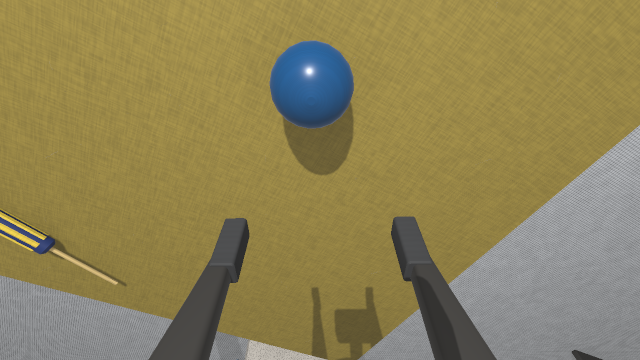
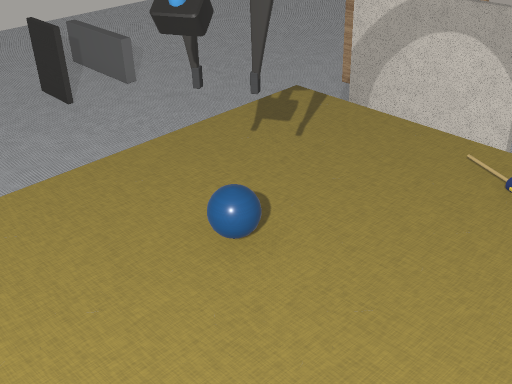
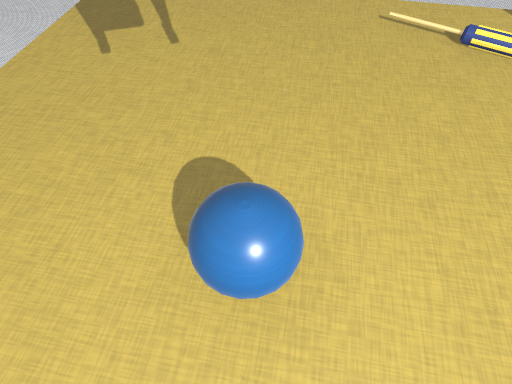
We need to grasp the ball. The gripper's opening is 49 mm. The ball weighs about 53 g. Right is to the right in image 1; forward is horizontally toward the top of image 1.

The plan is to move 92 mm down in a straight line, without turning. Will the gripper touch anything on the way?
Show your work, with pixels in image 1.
Path of the gripper's tip: (320, 226) to (319, 118)
Height above the table: 154 mm to 62 mm
Nothing is in the way.
Answer: No
